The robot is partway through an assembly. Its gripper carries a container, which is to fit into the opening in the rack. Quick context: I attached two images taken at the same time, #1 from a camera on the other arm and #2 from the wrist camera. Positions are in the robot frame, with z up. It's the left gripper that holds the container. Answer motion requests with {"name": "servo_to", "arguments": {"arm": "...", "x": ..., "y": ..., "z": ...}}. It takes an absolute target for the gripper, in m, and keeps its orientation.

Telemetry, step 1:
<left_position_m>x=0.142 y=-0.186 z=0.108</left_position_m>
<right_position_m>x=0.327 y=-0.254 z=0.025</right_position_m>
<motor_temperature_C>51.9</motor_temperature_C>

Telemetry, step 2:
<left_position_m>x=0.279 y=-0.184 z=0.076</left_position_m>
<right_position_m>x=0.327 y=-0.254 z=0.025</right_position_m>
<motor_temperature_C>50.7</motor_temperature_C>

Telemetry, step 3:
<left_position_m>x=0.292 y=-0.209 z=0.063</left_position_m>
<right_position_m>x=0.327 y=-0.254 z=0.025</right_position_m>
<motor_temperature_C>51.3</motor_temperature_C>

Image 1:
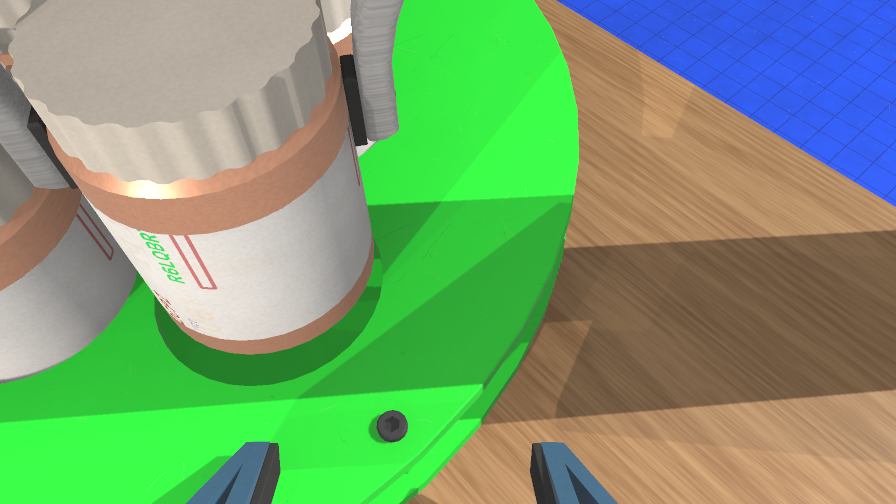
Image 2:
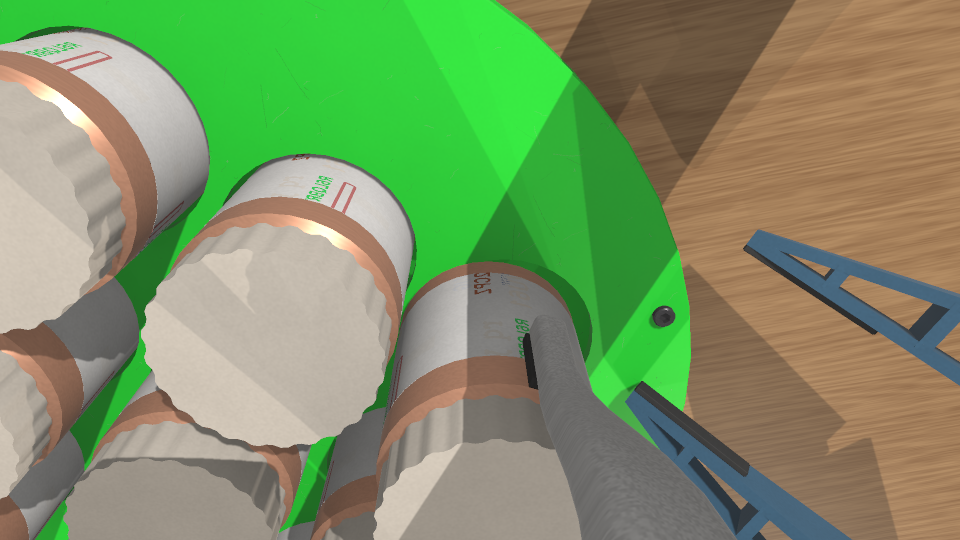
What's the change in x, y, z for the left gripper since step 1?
x=0.150 y=-0.023 z=-0.045
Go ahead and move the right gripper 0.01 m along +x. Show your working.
Now at x=0.327 y=-0.254 z=0.025
Move by x=0.010 y=0.000 z=0.000
x: 0.327 + 0.010 = 0.337
y: -0.254 + 0.000 = -0.254
z: 0.025 + 0.000 = 0.025
Final answer: {"name": "servo_to", "arguments": {"arm": "right", "x": 0.337, "y": -0.254, "z": 0.025}}
